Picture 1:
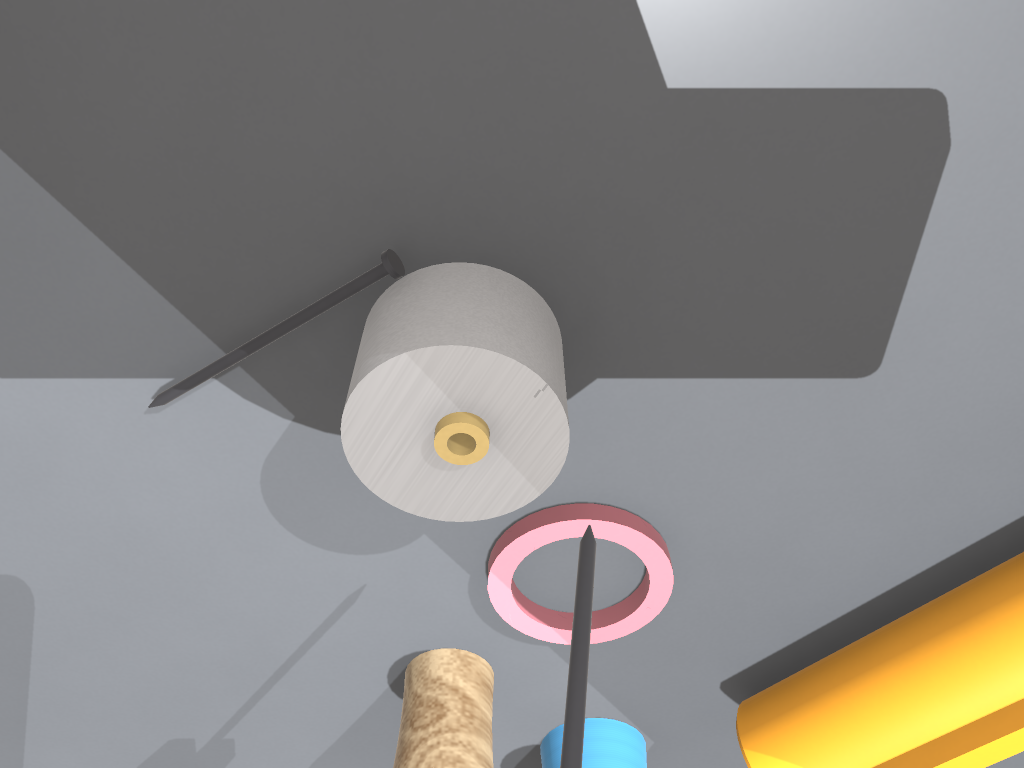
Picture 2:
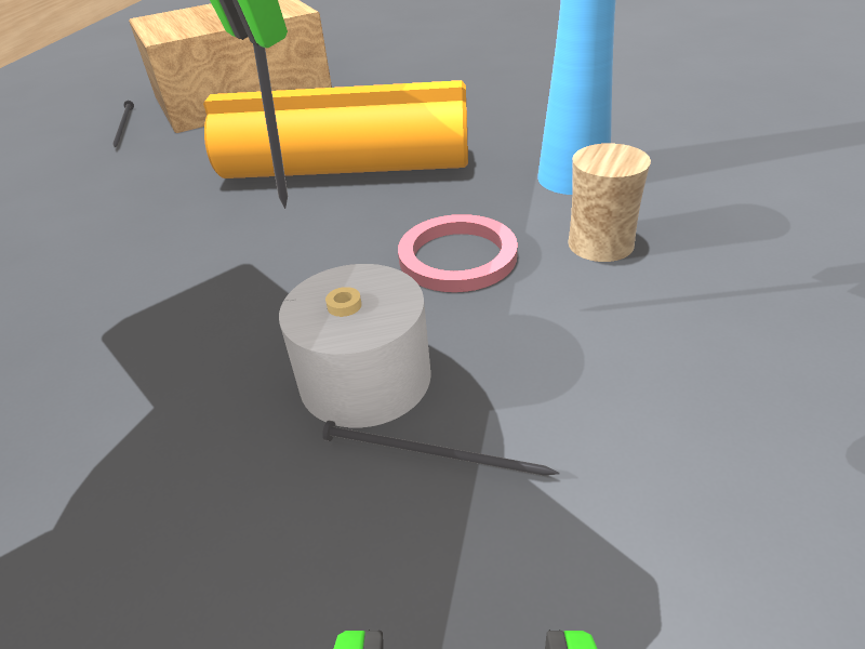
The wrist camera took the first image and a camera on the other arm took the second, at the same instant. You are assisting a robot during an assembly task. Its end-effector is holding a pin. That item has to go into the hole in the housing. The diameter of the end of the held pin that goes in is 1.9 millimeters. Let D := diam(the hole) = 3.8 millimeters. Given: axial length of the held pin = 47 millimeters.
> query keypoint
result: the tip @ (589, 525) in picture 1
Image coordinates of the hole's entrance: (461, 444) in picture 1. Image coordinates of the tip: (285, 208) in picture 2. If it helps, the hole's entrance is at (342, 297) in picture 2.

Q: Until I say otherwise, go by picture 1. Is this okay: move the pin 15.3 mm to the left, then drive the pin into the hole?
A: No. Swing the pin's tail end 7° to the right, pivoting on its tip. Then make that move, and guide it straight in.
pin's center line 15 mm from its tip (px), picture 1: (581, 633)
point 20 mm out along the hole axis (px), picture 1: (453, 562)
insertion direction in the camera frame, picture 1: [0.00, -0.59, 0.81]
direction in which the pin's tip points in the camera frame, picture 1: [0.13, -0.60, 0.79]
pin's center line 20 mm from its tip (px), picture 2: (270, 114)
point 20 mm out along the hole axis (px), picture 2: (325, 210)
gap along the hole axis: 15.0 mm
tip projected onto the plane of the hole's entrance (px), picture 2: (299, 269)
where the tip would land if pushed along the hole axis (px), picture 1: (581, 441)

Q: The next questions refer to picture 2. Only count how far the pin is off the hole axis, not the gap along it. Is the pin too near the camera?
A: No
